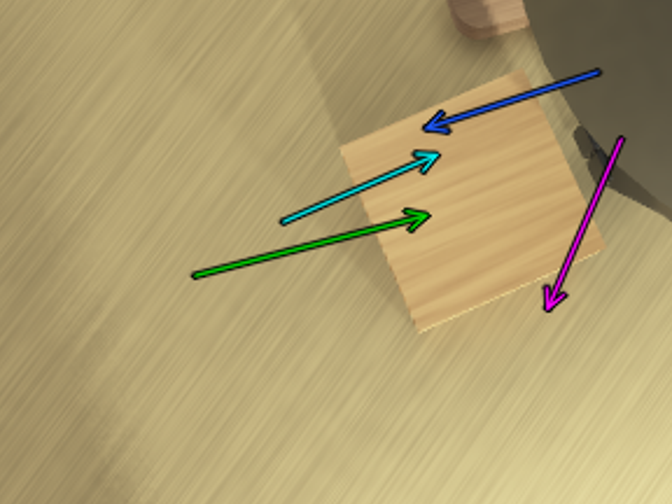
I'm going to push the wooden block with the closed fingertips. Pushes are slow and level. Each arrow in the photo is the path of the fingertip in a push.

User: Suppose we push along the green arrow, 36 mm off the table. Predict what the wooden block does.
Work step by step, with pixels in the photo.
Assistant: The push goes from [194, 275] to [426, 215].
In the photo, it goes mostly right.
The center of mass is at [467, 208]. Projected to the push's height, it's at [470, 202].
The push's line passes through the center of mass.
Pushing right, through the center of mass, slides it with almost no turn.
Answer: It slides along with almost no turn.
